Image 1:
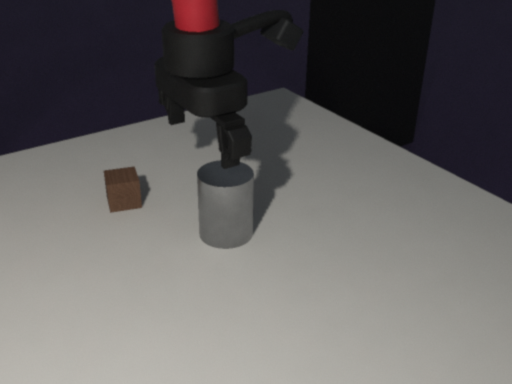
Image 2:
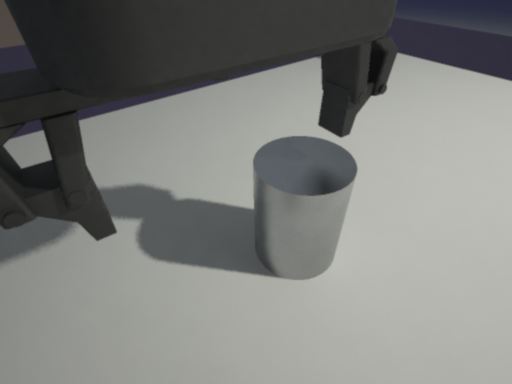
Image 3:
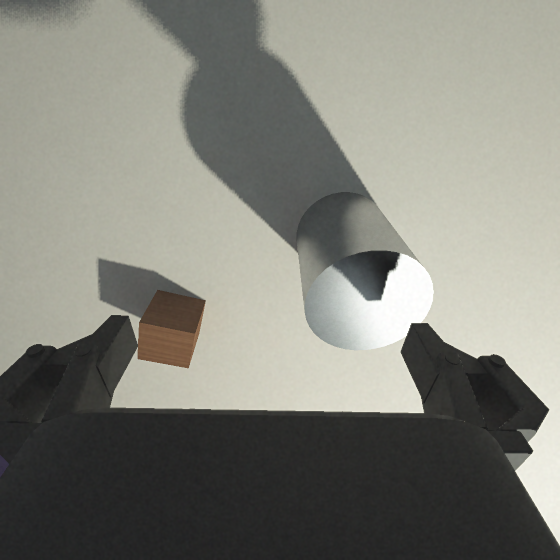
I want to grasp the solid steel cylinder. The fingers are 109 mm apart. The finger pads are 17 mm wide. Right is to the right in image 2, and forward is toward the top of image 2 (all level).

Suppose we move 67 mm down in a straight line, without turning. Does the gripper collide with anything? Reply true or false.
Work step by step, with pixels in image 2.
Path of the gripper's tip: (239, 166) to (245, 258)
Height above the table: 88 mm to 21 mm
After 16 mm, a finger hits the solid steel cylinder at (314, 150).
Answer: true
